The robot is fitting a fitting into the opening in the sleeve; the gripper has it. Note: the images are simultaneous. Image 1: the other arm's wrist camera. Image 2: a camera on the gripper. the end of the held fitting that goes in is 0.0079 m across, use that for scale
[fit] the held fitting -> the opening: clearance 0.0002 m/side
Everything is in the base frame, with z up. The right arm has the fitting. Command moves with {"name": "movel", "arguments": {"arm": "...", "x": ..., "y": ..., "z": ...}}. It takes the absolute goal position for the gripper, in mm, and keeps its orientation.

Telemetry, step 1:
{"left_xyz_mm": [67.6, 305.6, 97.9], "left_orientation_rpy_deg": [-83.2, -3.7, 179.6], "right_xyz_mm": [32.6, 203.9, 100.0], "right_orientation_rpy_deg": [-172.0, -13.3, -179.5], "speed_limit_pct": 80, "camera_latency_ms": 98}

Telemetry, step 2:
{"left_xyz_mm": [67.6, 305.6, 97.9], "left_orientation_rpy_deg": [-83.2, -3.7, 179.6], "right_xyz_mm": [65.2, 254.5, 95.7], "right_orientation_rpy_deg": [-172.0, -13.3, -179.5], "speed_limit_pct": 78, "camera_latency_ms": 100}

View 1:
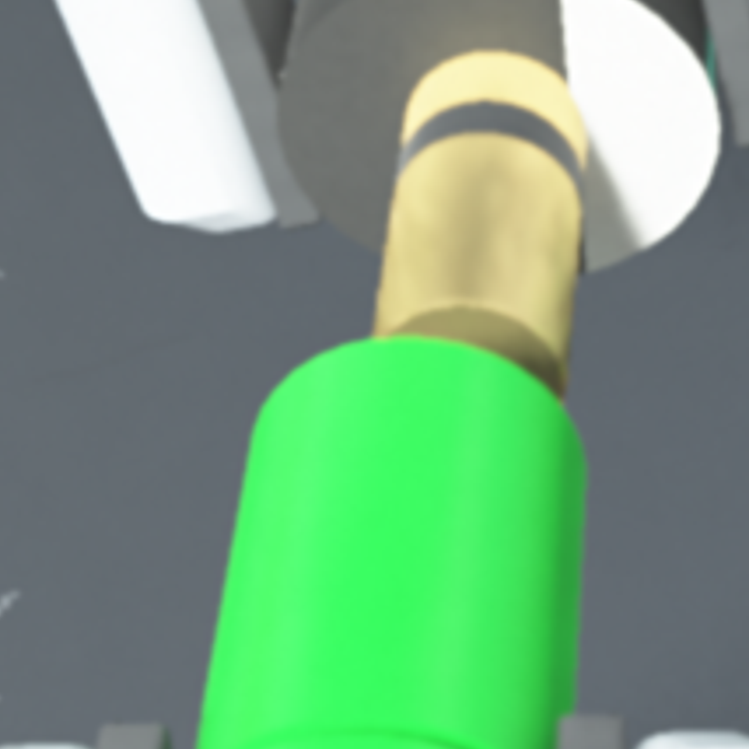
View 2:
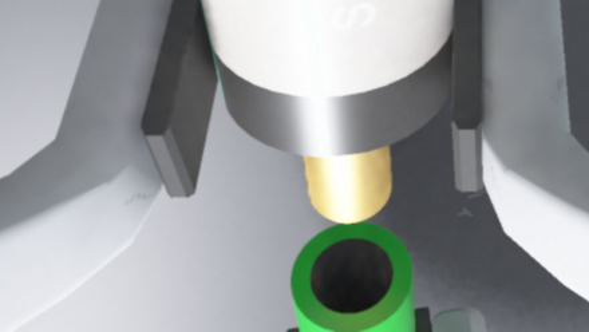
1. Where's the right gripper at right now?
[65.2, 254.5, 95.7]
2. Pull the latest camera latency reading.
100 ms
